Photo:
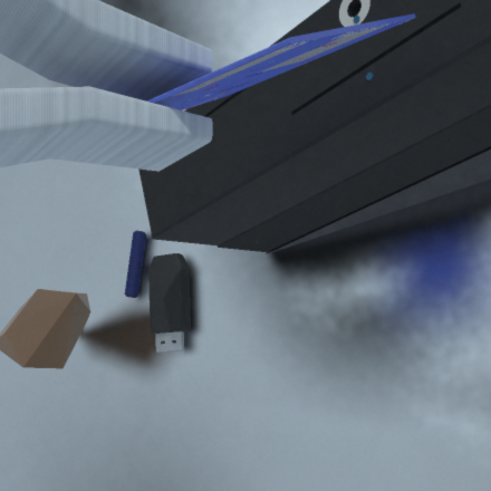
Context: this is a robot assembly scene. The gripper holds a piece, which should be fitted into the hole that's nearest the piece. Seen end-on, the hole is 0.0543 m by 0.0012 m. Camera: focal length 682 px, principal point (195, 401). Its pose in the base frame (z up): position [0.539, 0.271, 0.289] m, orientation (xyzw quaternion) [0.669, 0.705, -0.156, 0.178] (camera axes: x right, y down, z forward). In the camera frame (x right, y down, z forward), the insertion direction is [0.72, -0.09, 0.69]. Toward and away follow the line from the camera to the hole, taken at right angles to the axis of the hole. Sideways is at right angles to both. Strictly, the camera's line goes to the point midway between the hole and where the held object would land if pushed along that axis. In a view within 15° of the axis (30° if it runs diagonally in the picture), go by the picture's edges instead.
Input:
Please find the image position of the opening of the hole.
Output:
(367, 64)
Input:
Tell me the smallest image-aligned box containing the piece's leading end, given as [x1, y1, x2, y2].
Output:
[228, 16, 410, 94]
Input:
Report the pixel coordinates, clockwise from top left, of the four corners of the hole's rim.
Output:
(293, 110), (456, 4), (457, 9), (294, 113)
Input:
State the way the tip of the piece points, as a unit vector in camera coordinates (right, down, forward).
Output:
[0.45, -0.47, 0.76]
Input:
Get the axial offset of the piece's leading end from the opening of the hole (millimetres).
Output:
18.4 mm
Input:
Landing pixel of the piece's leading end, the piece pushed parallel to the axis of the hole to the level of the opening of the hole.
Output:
(351, 75)
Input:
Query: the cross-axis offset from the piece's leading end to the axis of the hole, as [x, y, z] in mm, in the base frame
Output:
[-1.5, 4.7, 1.7]
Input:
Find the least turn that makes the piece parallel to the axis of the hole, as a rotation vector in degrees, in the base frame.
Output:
[15, -21, -8]
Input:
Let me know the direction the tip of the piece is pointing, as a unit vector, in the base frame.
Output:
[-0.46, 0.03, -0.89]
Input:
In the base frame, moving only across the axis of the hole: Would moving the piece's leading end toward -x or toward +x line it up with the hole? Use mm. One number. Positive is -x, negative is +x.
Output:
1.5
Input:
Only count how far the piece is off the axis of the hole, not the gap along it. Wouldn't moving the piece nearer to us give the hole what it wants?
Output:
Yes
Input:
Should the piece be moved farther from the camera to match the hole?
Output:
No
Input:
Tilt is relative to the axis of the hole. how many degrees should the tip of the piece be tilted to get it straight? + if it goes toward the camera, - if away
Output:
+25°
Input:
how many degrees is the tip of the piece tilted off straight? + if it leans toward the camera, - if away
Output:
-25°
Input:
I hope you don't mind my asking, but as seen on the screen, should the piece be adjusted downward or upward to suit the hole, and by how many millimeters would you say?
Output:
Upward, 4.0 mm
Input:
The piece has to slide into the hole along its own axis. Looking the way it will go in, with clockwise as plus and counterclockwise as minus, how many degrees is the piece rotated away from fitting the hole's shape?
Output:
+9°
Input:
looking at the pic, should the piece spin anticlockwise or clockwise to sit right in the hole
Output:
anticlockwise
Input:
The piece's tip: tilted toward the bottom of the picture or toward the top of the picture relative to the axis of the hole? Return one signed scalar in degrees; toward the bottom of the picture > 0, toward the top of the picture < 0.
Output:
-10
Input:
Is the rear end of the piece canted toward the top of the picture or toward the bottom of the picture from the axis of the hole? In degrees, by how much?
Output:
Down, 10°
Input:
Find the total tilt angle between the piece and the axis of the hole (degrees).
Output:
27°
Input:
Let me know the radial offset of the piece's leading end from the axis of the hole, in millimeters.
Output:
5.2 mm
